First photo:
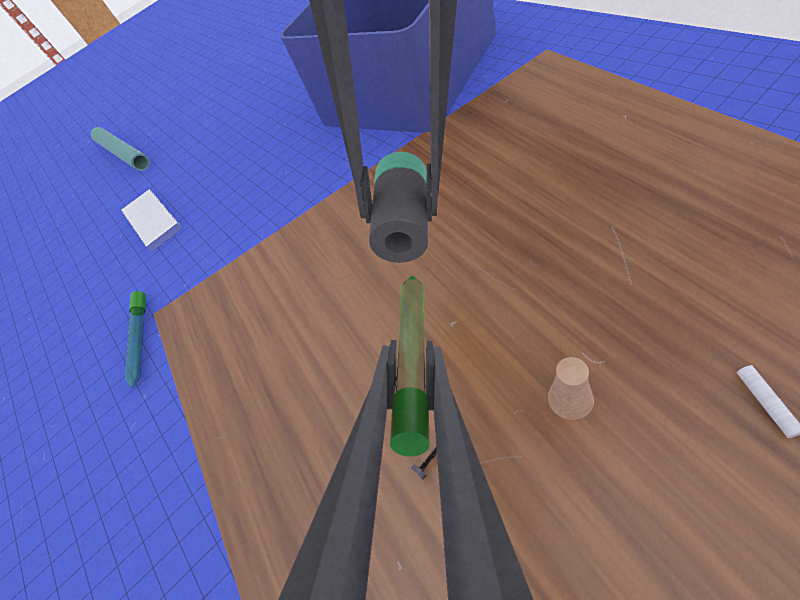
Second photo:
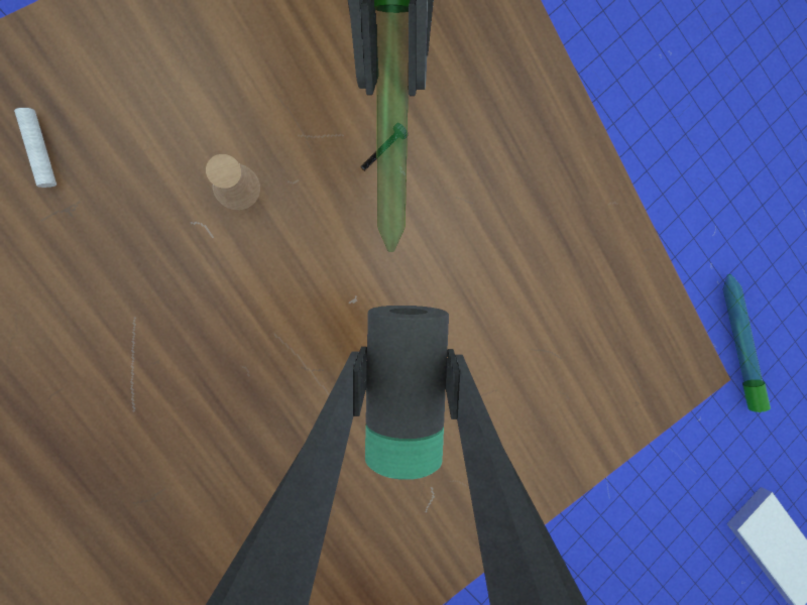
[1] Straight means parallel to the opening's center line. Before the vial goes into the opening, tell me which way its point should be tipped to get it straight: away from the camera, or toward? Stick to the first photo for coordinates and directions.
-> Toward
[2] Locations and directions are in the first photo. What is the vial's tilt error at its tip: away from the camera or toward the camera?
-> The tip is off by 15° away from the camera.
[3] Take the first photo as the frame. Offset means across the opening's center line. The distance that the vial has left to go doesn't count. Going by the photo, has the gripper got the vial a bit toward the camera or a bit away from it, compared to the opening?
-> A bit away from the camera, 2 mm.
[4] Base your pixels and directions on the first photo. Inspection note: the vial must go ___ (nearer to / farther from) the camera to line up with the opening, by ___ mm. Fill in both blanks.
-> Nearer to, 2 mm
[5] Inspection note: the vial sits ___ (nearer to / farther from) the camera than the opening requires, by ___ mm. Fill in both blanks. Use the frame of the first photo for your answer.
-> Farther from, 2 mm
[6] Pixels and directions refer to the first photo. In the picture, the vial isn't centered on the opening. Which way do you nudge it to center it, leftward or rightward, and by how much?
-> Leftward, 6 mm
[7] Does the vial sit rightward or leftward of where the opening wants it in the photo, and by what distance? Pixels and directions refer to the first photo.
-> Rightward, 6 mm
